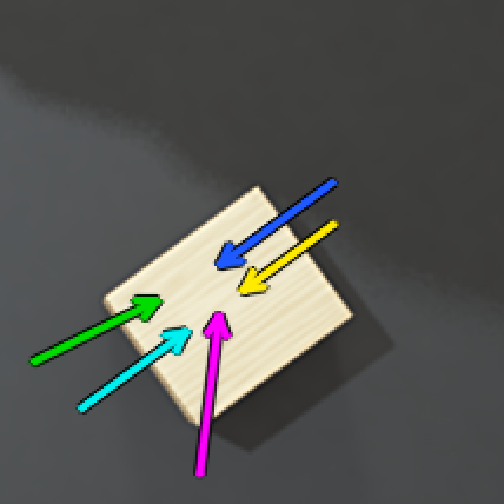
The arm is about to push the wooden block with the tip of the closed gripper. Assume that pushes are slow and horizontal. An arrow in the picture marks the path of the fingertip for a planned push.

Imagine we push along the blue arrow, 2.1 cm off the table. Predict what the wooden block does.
It slides, and turns counterclockwise by about 20° (seen from above).
